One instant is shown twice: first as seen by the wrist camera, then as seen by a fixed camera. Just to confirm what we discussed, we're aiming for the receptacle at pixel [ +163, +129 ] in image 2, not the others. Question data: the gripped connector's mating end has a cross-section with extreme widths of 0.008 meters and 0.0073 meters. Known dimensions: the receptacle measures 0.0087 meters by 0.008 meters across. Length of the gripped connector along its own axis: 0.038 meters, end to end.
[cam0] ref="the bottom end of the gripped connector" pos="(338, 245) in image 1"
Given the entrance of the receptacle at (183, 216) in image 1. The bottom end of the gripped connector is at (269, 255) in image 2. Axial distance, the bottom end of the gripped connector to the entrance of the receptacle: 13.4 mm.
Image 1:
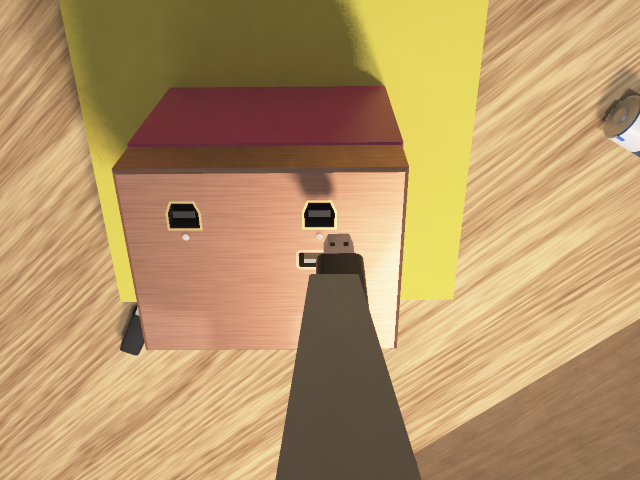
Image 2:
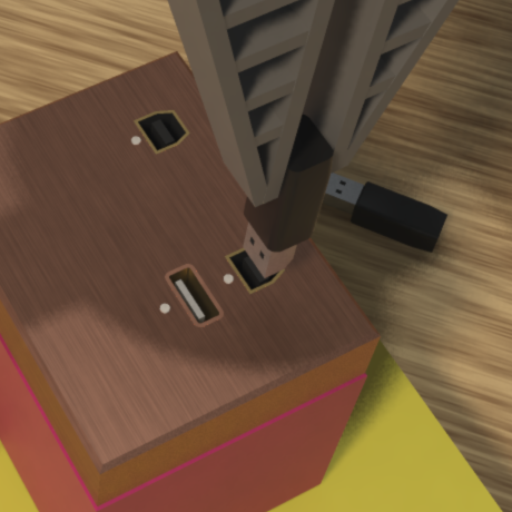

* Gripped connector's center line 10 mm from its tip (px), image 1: (339, 264)
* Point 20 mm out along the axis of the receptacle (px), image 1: (168, 251)
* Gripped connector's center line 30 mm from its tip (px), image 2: (291, 169)
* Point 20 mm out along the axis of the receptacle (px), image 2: (169, 72)
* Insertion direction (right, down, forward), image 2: [-0.02, 0.53, 0.85]
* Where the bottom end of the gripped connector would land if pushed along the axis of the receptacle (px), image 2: (260, 289)
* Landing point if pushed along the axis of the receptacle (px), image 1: (337, 221)
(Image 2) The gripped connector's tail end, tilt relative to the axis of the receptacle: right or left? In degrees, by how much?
0°
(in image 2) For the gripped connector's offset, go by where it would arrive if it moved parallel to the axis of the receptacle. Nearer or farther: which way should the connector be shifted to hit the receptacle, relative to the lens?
Farther
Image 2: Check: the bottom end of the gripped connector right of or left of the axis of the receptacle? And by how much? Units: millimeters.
Right, 26.0 mm
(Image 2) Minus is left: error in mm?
26.0 mm
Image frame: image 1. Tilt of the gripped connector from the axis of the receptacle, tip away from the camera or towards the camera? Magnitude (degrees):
0°
